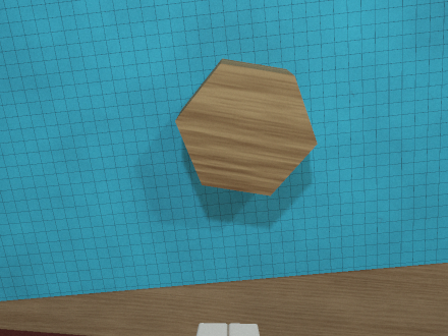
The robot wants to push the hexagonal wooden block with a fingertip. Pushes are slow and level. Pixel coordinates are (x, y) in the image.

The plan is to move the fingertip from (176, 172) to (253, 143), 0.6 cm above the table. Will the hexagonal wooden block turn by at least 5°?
Yes.
